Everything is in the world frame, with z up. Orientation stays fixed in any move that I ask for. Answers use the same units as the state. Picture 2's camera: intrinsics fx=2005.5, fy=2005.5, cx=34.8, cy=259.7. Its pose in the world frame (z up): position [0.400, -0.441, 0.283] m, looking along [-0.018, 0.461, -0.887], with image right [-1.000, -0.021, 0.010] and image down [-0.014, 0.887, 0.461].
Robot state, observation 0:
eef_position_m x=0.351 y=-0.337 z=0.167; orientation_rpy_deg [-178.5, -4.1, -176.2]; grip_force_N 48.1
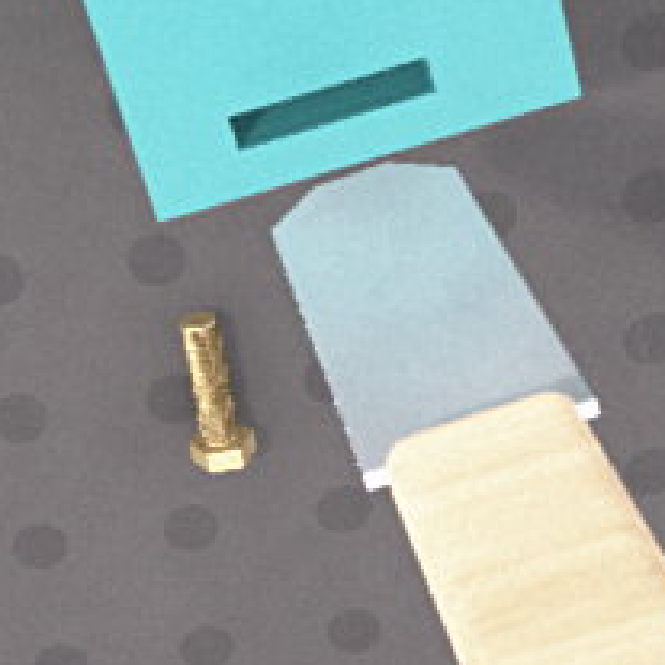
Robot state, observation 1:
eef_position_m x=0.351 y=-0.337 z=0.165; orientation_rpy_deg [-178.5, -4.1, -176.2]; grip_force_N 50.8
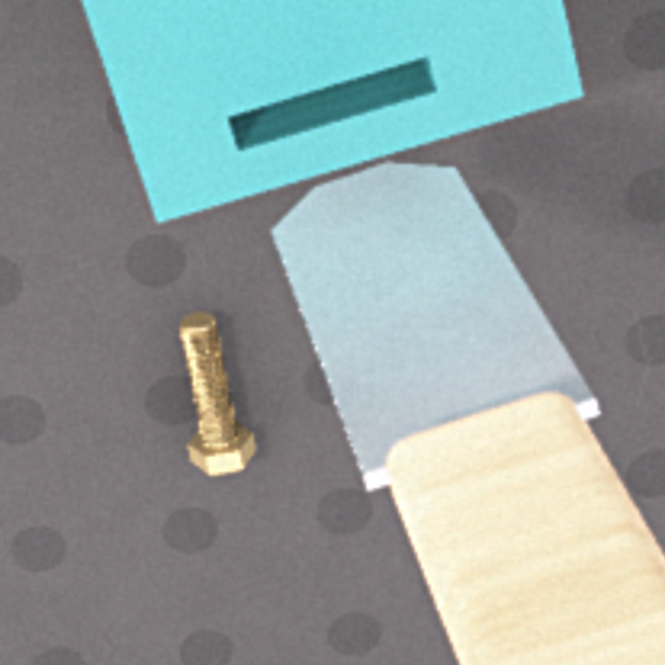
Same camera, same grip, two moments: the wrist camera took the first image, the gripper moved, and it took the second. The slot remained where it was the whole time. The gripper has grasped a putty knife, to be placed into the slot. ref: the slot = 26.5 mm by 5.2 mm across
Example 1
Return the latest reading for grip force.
50.8 N

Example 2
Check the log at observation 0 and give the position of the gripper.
x=0.351 y=-0.337 z=0.167

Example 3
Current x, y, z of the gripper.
x=0.351 y=-0.337 z=0.165
